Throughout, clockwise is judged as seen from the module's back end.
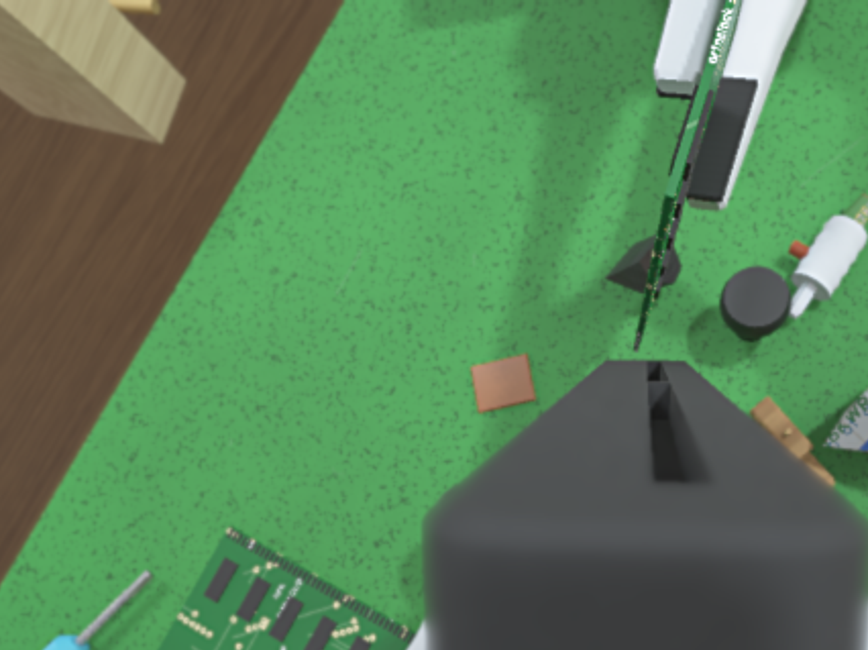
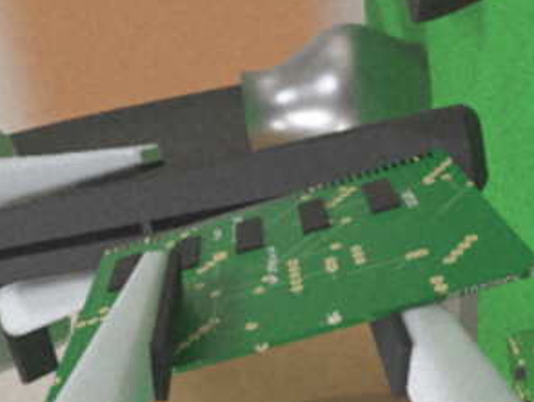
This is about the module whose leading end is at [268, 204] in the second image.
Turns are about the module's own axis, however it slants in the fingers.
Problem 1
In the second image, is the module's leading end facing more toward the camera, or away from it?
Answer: away

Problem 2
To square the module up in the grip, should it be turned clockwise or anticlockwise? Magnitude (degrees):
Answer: 17.1° clockwise

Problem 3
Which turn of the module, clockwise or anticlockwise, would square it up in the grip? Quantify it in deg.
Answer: 17.1° clockwise
